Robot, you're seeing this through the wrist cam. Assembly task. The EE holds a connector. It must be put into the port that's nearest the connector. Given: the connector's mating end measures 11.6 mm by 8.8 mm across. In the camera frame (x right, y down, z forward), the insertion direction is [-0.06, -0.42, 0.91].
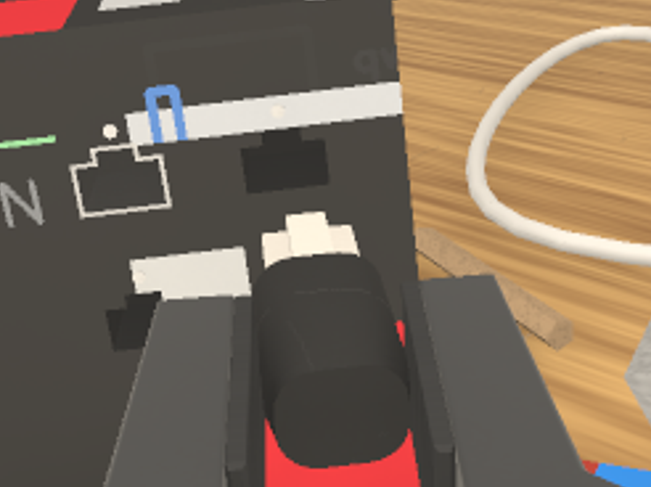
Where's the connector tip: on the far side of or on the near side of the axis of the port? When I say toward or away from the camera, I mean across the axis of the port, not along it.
far side
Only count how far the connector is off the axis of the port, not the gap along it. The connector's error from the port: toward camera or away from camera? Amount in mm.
Away from camera, 3.5 mm.
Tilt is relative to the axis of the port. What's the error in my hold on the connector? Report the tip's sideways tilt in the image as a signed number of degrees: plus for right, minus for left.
-3.5°
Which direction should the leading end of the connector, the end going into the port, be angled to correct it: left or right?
right
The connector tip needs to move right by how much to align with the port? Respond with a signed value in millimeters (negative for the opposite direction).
-2.6
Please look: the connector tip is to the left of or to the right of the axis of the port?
right
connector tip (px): (307, 251)
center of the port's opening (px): (285, 166)
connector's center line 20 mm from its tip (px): (322, 320)
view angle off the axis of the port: 21.8°
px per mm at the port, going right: 6.9
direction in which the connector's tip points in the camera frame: [-0.12, -0.38, 0.92]
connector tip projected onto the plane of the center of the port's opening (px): (304, 187)
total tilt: 4.0°
